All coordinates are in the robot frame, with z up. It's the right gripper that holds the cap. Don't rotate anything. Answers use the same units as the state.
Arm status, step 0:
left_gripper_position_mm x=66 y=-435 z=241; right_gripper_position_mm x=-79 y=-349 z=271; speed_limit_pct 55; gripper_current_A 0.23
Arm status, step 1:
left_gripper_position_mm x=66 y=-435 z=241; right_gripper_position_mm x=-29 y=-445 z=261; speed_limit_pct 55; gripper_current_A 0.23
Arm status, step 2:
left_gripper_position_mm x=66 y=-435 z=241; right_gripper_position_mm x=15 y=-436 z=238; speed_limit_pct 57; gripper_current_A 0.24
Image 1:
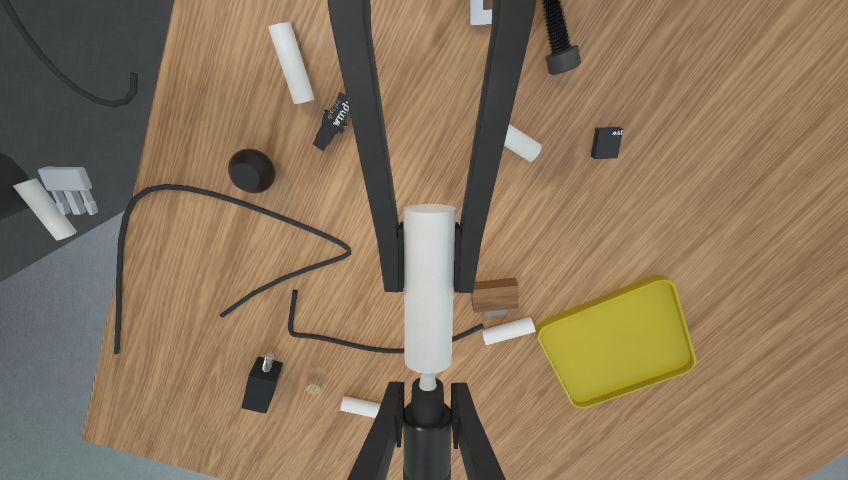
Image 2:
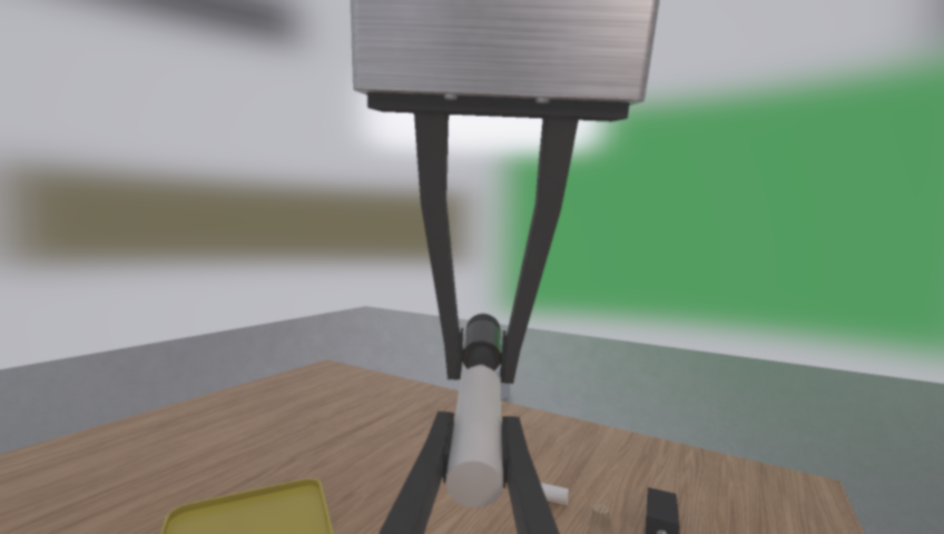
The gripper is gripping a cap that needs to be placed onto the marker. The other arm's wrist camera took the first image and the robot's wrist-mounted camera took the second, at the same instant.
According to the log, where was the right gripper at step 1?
x=-29 y=-445 z=261
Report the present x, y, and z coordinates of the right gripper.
x=15 y=-436 z=238
